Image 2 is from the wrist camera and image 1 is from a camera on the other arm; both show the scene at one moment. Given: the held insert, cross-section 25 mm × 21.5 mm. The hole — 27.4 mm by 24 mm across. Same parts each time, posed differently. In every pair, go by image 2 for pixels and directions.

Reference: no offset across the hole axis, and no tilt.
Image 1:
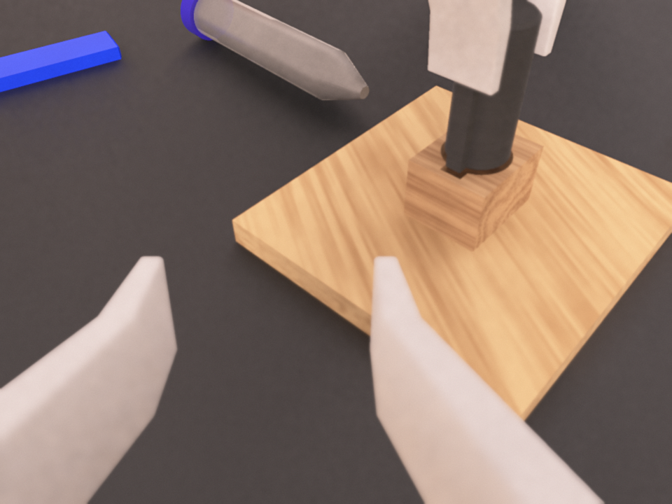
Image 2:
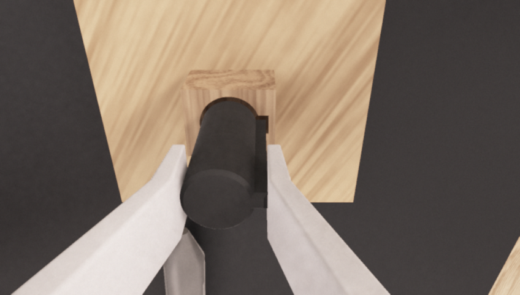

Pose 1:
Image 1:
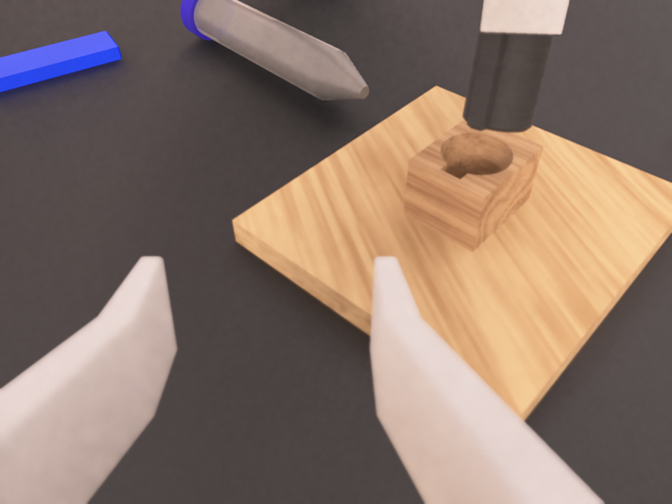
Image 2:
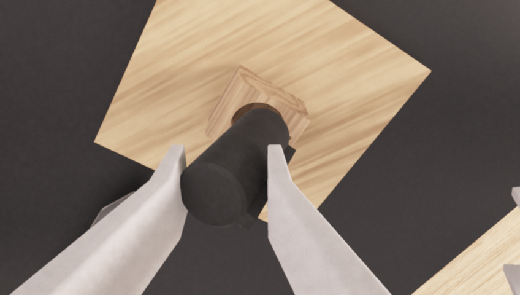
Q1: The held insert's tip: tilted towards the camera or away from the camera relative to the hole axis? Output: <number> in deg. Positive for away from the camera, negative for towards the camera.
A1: 4

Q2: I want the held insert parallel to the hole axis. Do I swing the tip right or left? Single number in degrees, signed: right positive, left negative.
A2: -20

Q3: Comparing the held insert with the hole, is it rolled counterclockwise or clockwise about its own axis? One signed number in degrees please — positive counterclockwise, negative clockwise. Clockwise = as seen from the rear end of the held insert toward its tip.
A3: 1

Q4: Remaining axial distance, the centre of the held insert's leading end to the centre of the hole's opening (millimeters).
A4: 13 mm

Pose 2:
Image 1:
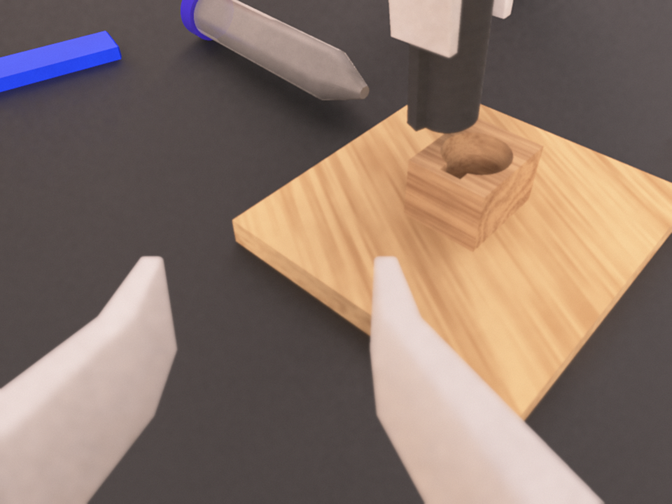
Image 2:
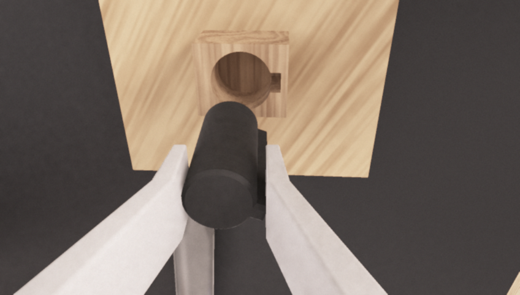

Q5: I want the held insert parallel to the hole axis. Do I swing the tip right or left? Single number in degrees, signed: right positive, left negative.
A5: 3

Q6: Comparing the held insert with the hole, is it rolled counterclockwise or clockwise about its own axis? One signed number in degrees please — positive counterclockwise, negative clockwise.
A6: -20

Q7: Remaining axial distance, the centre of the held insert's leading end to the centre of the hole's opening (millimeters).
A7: 5 mm

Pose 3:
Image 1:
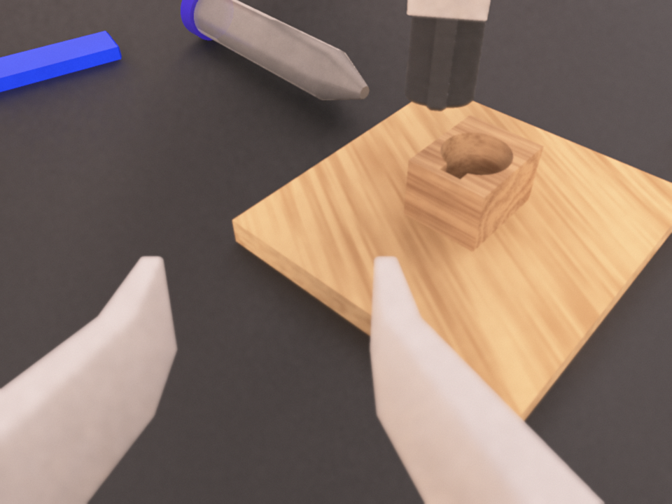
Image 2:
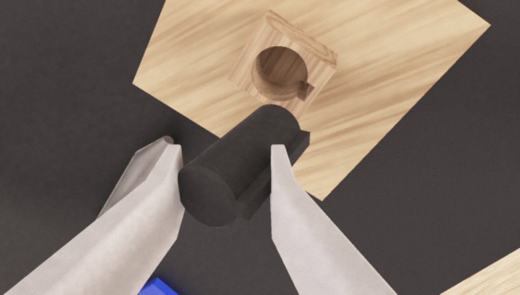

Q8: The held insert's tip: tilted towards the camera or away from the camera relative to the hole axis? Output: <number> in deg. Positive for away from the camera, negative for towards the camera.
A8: -6

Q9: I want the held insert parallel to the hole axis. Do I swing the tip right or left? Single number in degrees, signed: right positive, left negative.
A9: -15

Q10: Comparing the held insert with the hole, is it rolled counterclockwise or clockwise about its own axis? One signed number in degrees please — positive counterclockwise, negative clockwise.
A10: 31

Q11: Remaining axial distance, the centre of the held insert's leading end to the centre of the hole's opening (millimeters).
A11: 20 mm

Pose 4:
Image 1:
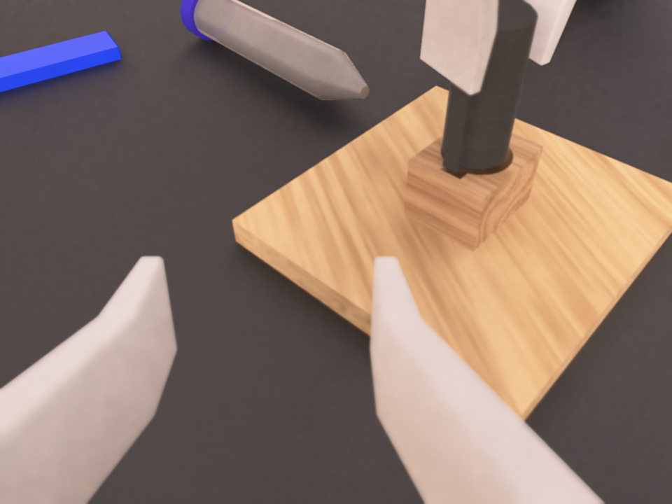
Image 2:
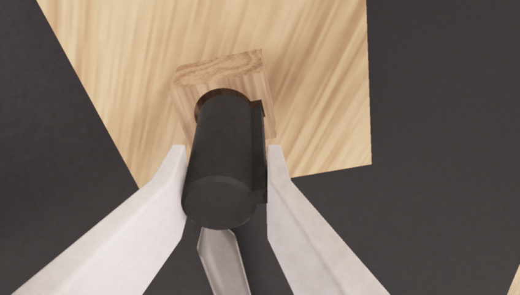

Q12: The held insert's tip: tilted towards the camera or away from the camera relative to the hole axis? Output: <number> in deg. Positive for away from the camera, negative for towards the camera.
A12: 0

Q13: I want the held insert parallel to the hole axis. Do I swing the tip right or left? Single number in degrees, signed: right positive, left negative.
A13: 0

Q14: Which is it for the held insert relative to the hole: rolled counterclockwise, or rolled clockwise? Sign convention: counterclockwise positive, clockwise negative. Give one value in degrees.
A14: 0

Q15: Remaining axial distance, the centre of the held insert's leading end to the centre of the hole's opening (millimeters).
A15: 0 mm
